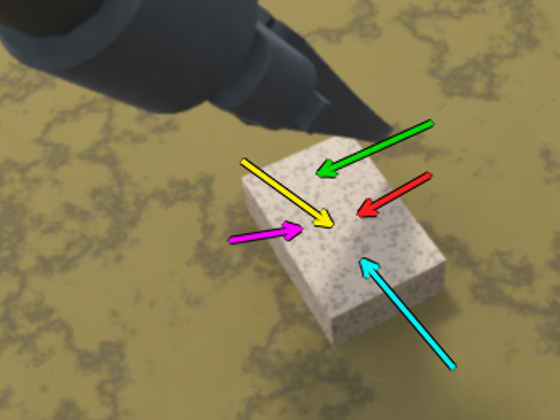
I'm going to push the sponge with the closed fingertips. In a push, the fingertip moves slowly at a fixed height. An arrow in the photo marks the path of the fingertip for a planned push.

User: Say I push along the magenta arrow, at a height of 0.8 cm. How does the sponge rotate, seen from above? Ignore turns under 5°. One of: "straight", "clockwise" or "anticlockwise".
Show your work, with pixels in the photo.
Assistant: The push goes from (231, 240) to (299, 229).
In the photo, it goes mostly right.
The center of mass is at (341, 233). Projected to the push's height, it's at (341, 238).
The push's line passes above the center of mass.
Pushing right, above the center of mass, turns it clockwise.
Answer: clockwise
